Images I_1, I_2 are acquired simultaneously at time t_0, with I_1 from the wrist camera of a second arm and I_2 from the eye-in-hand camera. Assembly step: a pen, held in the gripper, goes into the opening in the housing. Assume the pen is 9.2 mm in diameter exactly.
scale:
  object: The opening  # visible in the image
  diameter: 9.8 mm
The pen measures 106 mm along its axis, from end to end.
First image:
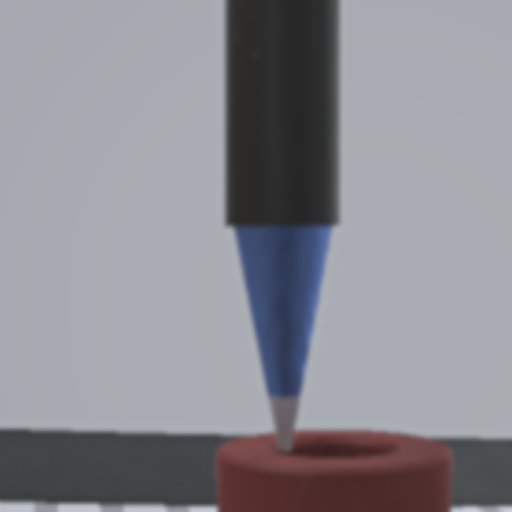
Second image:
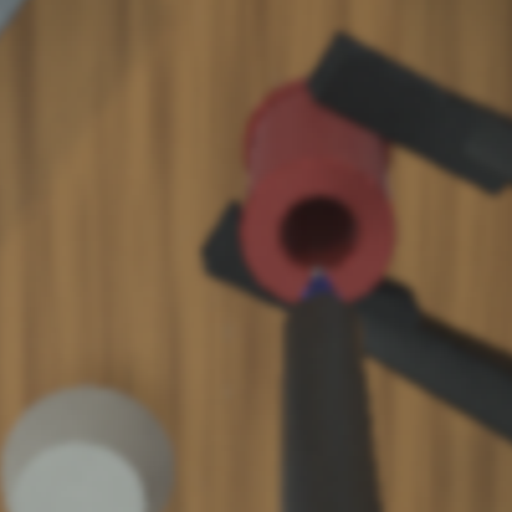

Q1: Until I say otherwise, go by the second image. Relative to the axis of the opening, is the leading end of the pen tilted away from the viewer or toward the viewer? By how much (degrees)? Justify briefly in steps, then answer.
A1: If it were straight, the pen would be seen about 21° from end-on
It's seen about 22° from end-on
Its back end leans 22 - 21 = 1° away from the viewer, so its leading end points toward the viewer
Final answer: 1° toward
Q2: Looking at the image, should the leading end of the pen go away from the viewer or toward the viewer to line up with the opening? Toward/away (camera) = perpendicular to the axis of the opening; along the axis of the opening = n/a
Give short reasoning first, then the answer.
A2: The second image: leading end at (318, 270), opening at (319, 234)
The first image: leading end at (284, 449), opening at (334, 447)
Let g be the gap along the axis, d the offset away from the second image's camera, and s the offset to the right in the second image
s ≈ -0.2 mm
In the second image it looks 4.4 mm out along the axis: 0.34 g + 0.94 d = 4.4
In the first image it looks -0.2 mm out along the axis: 0.99 g - 0.09 d - 0.14 s = -0.2
Solving: g = 0.2 mm, d = 4.6 mm
Final answer: Toward
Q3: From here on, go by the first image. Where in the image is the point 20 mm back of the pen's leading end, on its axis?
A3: (282, 199)
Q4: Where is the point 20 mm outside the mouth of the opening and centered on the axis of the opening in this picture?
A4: (334, 202)
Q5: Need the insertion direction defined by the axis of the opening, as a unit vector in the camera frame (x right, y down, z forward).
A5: [0.00, 1.00, 0.06]
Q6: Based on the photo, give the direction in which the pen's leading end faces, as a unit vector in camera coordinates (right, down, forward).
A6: [0.00, 1.00, 0.08]
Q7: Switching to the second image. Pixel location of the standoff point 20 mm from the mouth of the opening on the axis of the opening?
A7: (320, 296)
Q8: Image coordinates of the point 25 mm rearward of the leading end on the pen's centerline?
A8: (323, 359)
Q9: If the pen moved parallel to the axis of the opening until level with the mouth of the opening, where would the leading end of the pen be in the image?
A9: (318, 269)
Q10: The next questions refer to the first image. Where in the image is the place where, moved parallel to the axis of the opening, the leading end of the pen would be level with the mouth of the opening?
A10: (284, 451)
